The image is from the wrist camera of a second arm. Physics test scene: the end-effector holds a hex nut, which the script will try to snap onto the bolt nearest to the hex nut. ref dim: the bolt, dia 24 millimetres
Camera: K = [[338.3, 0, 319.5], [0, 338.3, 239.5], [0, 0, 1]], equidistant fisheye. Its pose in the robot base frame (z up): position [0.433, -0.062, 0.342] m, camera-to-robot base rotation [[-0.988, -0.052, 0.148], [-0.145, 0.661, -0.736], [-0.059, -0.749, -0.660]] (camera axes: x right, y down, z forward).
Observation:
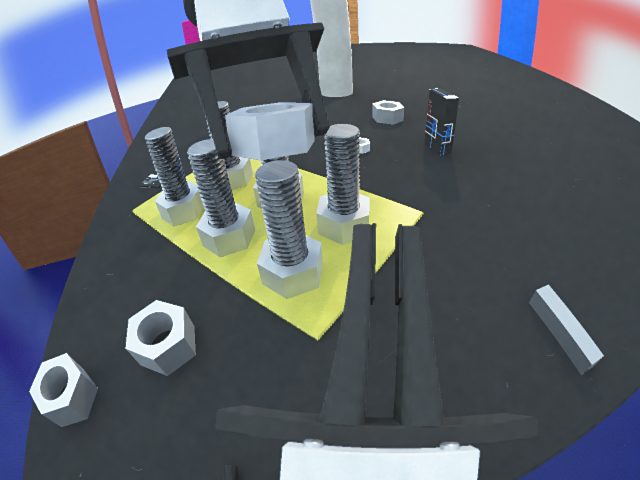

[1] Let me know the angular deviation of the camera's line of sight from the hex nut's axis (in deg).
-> 76°

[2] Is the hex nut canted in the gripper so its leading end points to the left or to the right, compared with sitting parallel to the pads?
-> Left

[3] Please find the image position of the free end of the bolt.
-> (276, 169)

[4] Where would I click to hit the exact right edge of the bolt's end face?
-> (296, 166)

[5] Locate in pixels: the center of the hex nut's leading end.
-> (273, 147)

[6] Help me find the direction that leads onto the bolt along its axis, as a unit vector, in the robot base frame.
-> [0.00, 0.00, -1.00]

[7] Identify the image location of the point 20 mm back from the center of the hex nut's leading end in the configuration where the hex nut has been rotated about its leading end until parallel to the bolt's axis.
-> (268, 111)

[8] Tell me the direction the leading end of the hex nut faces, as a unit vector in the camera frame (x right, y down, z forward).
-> [0.05, 0.86, 0.51]

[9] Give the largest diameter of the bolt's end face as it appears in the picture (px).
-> 40 px

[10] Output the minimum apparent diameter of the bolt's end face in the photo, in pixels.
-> 19 px

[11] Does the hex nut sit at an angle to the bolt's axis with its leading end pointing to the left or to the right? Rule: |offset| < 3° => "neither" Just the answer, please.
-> neither

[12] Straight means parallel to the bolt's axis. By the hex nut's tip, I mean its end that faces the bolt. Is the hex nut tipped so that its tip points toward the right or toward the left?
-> Its tip points toward the left.

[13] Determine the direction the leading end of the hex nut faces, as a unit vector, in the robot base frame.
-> [-0.02, 0.19, -0.98]

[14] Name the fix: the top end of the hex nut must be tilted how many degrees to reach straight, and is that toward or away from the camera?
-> 11 degrees toward the camera

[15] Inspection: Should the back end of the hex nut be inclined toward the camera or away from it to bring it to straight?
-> The back end should be inclined 11° toward the camera.

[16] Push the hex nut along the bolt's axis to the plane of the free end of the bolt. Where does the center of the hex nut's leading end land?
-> (277, 171)

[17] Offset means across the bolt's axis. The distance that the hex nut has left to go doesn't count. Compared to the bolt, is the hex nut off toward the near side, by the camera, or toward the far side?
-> Toward the near side, 2 mm.

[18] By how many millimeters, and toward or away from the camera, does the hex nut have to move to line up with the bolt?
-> 2 mm away from the camera.

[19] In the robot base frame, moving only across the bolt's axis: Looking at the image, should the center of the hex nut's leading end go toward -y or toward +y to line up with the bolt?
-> -y
